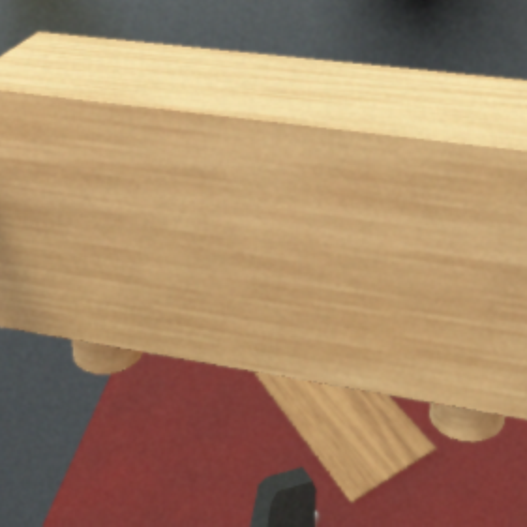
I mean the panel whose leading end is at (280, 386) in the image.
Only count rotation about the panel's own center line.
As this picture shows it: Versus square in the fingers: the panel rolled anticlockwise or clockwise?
clockwise

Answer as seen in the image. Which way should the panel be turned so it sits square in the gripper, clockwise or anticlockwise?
anticlockwise

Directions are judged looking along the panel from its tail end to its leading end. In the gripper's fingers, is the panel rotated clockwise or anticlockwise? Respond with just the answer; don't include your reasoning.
clockwise

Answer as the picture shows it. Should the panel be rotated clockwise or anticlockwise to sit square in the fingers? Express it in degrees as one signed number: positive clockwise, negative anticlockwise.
-15.6
